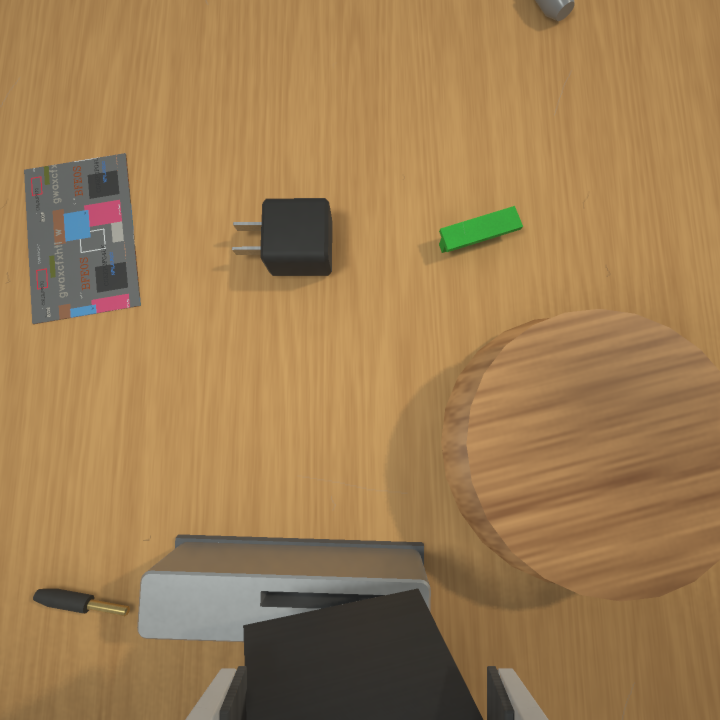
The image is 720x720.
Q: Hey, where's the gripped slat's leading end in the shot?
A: (335, 611)
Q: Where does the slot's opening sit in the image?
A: (338, 601)
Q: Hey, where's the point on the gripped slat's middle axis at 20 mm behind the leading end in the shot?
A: (350, 669)
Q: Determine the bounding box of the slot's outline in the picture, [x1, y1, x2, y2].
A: [260, 590, 417, 611]
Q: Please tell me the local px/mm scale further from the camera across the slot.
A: 2.8
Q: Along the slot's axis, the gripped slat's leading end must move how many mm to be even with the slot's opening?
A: 20.5 mm
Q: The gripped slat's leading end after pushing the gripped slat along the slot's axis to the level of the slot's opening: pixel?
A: (339, 584)
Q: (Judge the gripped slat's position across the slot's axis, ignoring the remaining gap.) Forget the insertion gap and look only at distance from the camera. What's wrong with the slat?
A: Too close to the camera.
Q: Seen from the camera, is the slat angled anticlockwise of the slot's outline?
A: Yes
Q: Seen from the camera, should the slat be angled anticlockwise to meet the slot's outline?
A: No
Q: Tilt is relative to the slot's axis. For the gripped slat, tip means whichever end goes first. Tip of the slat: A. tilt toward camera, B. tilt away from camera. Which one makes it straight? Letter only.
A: B
